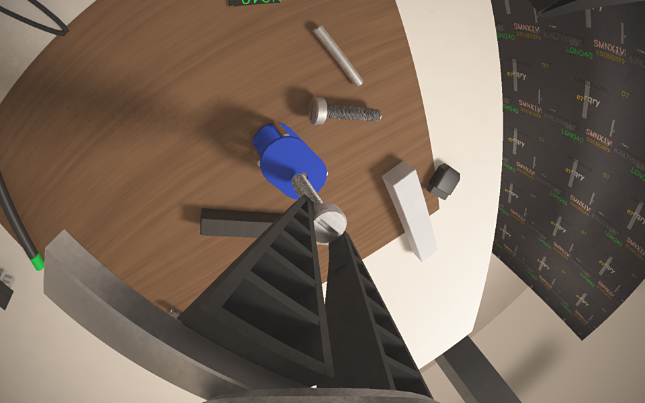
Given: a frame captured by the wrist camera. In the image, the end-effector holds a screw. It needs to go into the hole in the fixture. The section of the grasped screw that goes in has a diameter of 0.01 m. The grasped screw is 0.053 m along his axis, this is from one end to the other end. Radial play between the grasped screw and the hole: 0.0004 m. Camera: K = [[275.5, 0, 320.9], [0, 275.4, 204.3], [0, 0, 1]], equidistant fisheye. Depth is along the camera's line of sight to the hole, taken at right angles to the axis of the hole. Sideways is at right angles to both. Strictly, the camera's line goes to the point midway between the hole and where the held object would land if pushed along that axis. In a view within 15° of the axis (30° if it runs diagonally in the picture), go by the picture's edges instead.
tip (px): [298, 180]
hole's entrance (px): [299, 179]
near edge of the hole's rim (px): [295, 173]
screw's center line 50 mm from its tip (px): [326, 224]
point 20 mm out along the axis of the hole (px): [310, 194]
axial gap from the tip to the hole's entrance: 4.8 mm
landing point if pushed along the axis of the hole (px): [296, 177]
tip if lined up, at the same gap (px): [302, 182]
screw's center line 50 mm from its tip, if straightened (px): [330, 227]

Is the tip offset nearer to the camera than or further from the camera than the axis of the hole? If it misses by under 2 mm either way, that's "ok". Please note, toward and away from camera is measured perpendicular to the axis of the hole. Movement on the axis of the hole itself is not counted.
nearer

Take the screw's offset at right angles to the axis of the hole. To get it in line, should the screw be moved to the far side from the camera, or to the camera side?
To the far side from the camera, 2.7 mm.

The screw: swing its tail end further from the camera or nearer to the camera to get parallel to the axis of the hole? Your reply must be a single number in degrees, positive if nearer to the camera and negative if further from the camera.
-4

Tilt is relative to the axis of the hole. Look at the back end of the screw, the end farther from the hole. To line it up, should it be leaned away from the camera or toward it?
Away

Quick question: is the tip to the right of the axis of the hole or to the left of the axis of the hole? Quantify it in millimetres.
left, 1.0 mm

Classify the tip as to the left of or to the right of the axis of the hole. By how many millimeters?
left, 1.0 mm
